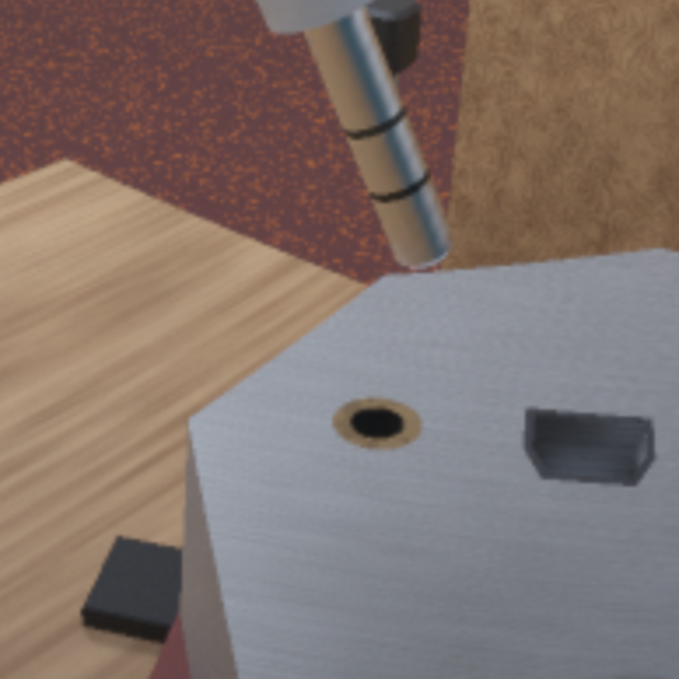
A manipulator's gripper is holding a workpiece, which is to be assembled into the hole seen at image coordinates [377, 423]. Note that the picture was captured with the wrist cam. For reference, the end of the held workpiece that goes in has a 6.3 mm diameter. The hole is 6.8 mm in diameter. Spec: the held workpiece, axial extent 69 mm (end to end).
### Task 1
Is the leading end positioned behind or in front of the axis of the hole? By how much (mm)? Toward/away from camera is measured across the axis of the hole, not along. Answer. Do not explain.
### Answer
in front, 13.0 mm
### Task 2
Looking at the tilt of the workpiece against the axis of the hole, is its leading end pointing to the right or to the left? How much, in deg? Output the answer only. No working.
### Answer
right, 24 degrees
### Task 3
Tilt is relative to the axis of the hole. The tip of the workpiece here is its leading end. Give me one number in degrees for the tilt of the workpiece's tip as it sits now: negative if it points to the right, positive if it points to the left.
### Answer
-24°
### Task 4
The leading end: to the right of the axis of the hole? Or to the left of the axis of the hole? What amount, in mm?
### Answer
right, 3.4 mm
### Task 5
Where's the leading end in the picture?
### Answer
[428, 255]
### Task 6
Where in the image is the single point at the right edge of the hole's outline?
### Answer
[404, 425]
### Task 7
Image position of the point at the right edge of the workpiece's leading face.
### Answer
[448, 249]
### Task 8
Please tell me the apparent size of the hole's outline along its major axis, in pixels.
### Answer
55 px
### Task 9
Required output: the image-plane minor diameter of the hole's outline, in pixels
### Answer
32 px
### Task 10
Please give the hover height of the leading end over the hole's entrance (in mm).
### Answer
32.2 mm
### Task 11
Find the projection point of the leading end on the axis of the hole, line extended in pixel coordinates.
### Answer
[403, 198]
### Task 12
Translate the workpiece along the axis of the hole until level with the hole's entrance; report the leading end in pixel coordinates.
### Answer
[396, 490]
